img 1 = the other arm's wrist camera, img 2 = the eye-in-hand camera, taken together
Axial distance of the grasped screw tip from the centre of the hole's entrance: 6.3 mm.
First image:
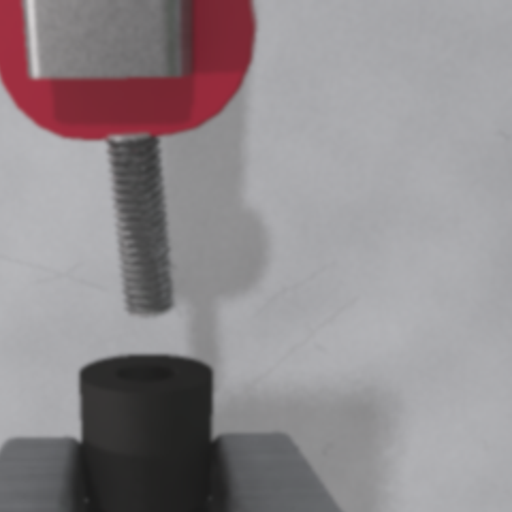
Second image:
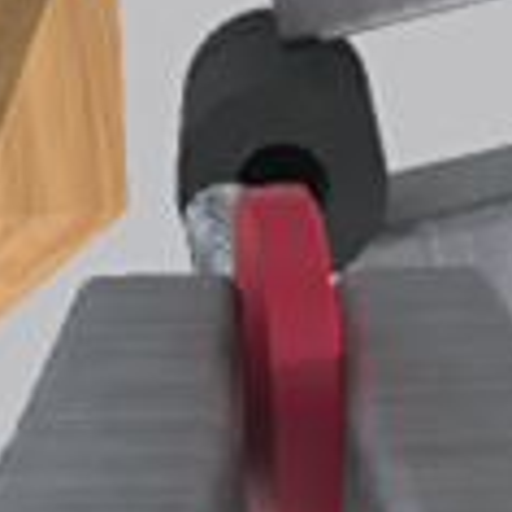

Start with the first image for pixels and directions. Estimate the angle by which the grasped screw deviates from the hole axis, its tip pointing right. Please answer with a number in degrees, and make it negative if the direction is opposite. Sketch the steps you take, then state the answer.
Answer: Tip at (150, 309)
20 mm back along its center line: (131, 126)
If it were straight, that would be at (148, 122)
The difference has a component of 16.7 px left
At about 9.46 px/mm, that's 16.7 / 9.46 = 1.8 mm
Its back end leans asin(1.8 / 20) = 5° that way, so its tip points right
Final answer: 5

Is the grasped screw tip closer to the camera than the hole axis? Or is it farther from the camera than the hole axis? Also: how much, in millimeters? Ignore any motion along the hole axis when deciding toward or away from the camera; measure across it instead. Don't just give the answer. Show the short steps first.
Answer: The first image: tip at (150, 309), hole at (146, 372)
The second image: tip at (225, 222), hole at (282, 188)
Let g be the gap along the axis, d the offset away from the first image's camera, and s the offset to the right in the first image
s ≈ 0.5 mm
In the first image it looks 7.2 mm out along the axis: 0.96 g + 0.29 d = 7.2
In the second image it looks -4.0 mm across the axis (right is positive): -0.99 d - 0.15 s = -4.0
Solving: g = 6.3 mm, d = 4.0 mm
Final answer: Farther, 4.0 mm

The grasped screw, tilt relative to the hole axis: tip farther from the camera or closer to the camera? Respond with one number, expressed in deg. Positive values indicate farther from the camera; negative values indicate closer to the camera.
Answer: 6

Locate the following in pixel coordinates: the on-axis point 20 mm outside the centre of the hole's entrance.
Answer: (143, 188)

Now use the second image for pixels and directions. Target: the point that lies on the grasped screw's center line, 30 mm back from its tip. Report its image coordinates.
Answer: (289, 434)

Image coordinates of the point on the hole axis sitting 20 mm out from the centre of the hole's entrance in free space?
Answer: (288, 291)

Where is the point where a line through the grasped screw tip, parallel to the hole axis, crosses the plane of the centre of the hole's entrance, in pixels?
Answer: (226, 193)

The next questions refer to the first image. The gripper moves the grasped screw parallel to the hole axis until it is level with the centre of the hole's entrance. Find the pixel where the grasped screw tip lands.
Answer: (150, 362)

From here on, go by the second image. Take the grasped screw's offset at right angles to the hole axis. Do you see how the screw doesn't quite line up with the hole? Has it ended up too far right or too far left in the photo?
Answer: It's ended up too far left.

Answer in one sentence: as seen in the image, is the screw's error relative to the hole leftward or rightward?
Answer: Its error is leftward.
